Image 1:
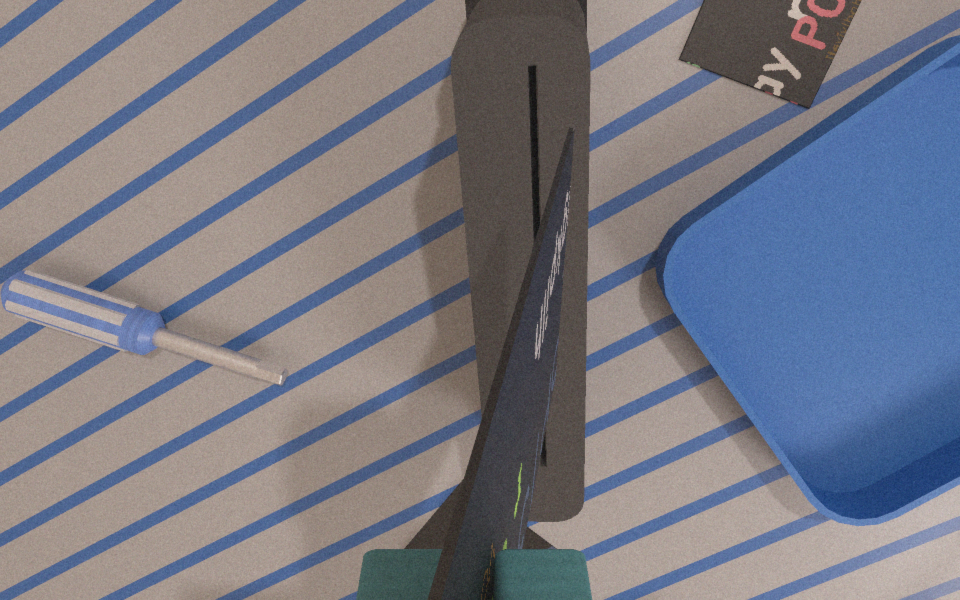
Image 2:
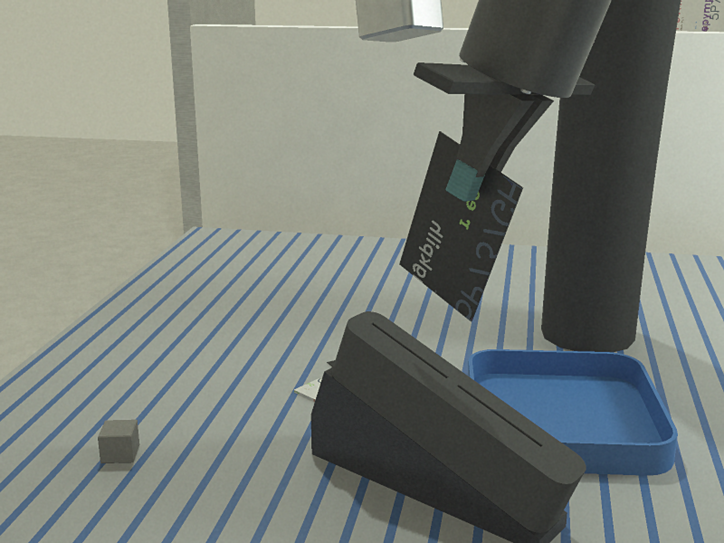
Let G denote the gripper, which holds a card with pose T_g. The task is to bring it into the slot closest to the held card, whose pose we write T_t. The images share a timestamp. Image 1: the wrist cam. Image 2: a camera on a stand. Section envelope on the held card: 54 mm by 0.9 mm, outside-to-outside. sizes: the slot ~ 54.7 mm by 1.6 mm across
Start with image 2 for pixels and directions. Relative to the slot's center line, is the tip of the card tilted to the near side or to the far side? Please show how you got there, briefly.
Tip at (434, 292)
50 mm back along its center line: (459, 218)
If it were straight, that would be at (463, 213)
The difference has a component of 5.3 px to the near side
At about 0.86 px/mm, that's 5.3 / 0.86 = 6.2 mm
Its tail end leans asin(6.2 / 50) = 7° that way, so its tip points to the far side
So: far side
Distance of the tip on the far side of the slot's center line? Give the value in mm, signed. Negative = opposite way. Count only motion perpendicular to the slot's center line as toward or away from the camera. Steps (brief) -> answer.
Image 2: tip at (434, 292), slot at (408, 349)
Image 1: tip at (561, 266), slot at (535, 187)
Let g be the gap along the axis, d the offset away from image 2's camera, and s the offset to the right in image 2
s ≈ 2.4 mm
In image 2 it looks 33.7 mm out along the axis: 0.82 g + 0.57 d = 33.7
In image 1 it looks 5.9 mm across the axis (right is positive): 0.86 d + 0.52 s = 5.9
Solving: g = 37.3 mm, d = 5.4 mm
So: 5.4
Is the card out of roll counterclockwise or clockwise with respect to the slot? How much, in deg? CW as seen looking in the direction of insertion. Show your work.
Across its tip, its midline runs from (401, 265) to (469, 320)
Matched to the slot, that would run from (399, 266) to (471, 319)
So it's rolled about 4° clockwise
So: clockwise, 4 deg
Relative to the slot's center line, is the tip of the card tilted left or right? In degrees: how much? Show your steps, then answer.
Tip at (434, 292)
50 mm back along its center line: (459, 218)
If it were straight, that would be at (463, 213)
The difference has a component of 2.2 px left
At about 1.98 px/mm, that's 2.2 / 1.98 = 1.1 mm
Its tail end leans asin(1.1 / 50) = 1° that way, so its tip points right
So: right, 1 deg
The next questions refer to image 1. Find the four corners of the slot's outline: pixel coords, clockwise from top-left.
(528, 69), (535, 69), (541, 286), (534, 286)
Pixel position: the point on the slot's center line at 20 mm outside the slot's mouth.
(532, 226)
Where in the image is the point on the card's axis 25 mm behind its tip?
(542, 350)
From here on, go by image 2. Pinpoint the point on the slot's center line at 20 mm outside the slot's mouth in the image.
(419, 321)
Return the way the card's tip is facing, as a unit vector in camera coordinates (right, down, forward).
[-0.21, 0.76, 0.61]
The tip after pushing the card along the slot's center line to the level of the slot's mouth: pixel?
(414, 346)
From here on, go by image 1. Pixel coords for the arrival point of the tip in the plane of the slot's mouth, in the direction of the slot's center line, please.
(561, 185)
